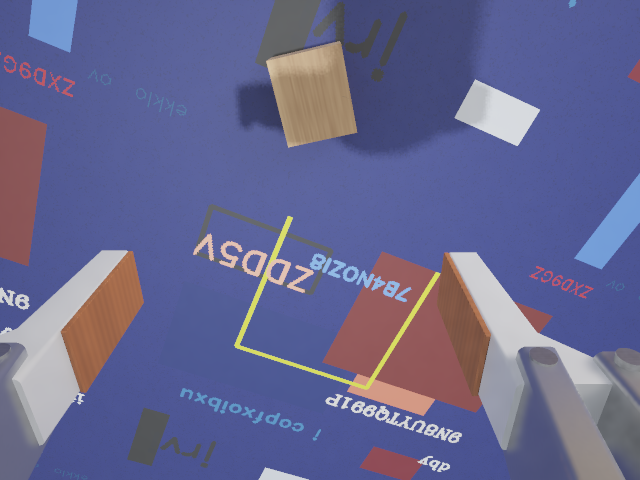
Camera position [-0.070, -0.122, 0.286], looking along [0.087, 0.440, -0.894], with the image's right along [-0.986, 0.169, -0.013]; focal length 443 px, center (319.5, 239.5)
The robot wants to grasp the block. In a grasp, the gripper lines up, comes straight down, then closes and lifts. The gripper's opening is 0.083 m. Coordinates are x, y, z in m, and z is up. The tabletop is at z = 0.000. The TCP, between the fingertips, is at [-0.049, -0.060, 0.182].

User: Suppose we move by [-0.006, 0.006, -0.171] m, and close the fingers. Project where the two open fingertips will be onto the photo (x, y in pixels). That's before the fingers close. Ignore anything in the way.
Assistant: [255, 140] and [387, 140]

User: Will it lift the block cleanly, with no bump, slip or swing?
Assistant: No
